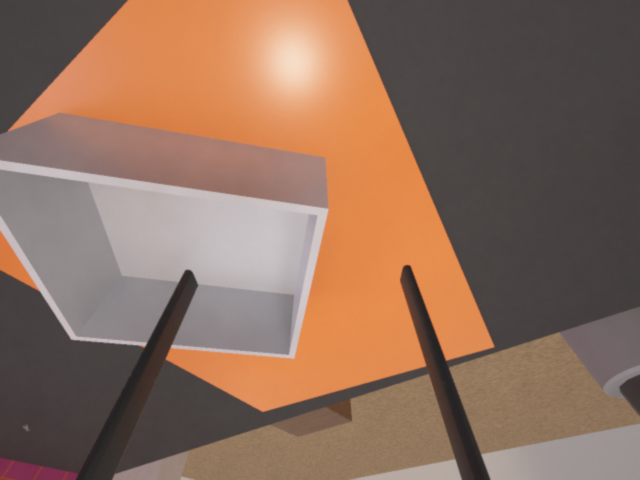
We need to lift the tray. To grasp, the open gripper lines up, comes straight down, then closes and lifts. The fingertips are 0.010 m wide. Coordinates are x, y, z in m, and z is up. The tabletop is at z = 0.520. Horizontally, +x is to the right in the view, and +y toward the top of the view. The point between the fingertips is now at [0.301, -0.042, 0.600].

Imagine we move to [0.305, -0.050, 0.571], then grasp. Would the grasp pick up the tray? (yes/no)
no

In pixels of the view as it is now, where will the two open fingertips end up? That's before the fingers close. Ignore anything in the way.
[228, 245] and [392, 241]
